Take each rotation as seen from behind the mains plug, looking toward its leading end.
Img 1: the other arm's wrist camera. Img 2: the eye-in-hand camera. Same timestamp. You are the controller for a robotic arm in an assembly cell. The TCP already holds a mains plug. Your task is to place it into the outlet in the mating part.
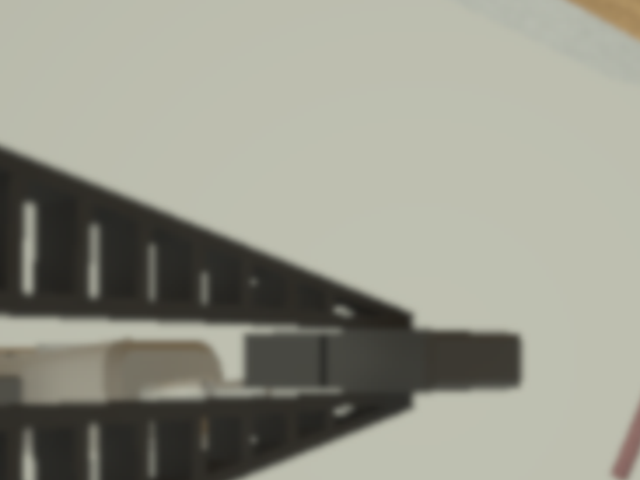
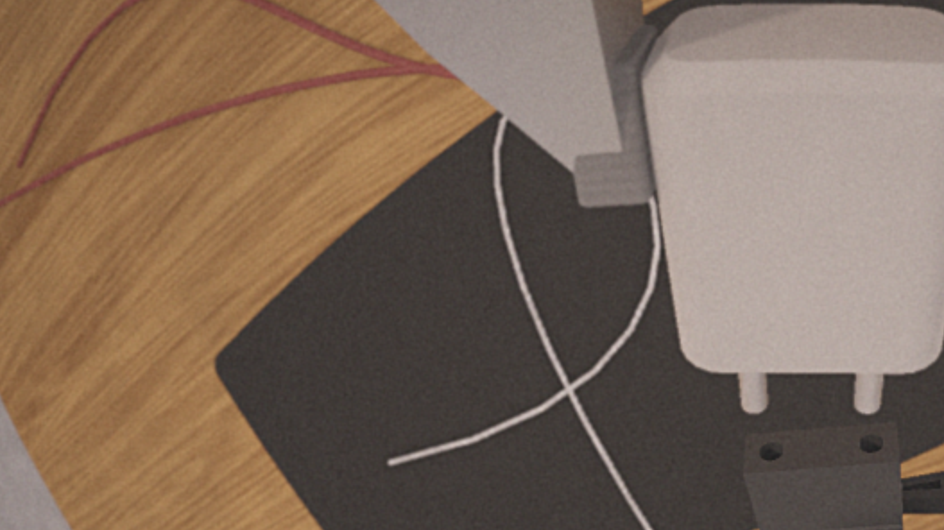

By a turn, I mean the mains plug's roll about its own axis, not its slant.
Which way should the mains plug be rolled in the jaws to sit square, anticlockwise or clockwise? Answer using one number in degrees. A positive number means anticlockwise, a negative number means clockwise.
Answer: 0.0
